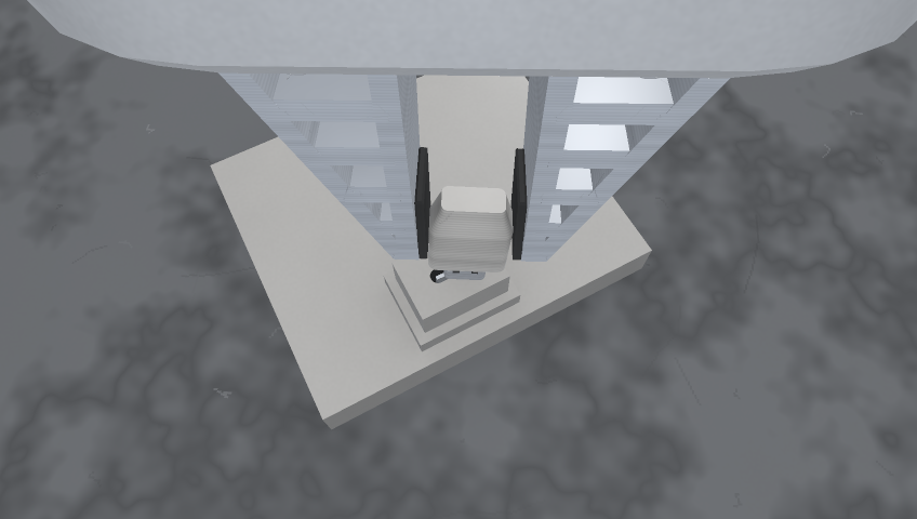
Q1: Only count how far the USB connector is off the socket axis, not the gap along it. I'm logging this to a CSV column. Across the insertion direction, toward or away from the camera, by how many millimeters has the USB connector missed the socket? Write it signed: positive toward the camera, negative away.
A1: 2
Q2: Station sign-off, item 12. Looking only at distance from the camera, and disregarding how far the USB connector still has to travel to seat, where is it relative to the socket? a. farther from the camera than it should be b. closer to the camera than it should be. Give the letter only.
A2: b
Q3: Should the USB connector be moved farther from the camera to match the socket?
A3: Yes
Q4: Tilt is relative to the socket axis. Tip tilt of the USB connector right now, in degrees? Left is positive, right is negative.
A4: +3.7°
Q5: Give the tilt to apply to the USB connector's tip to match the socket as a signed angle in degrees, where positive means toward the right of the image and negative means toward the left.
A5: +3.7°
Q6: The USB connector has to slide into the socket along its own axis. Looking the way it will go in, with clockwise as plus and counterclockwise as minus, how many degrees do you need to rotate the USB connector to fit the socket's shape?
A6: -29.2°
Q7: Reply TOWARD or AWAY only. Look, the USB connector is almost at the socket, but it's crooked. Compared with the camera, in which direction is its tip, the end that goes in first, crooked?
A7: TOWARD
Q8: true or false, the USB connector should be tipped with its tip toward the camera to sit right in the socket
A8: false
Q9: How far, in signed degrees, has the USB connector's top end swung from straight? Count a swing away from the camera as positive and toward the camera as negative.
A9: +5.6°
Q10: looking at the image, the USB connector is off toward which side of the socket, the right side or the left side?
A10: the right side
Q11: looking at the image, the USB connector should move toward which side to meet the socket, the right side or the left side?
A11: the left side
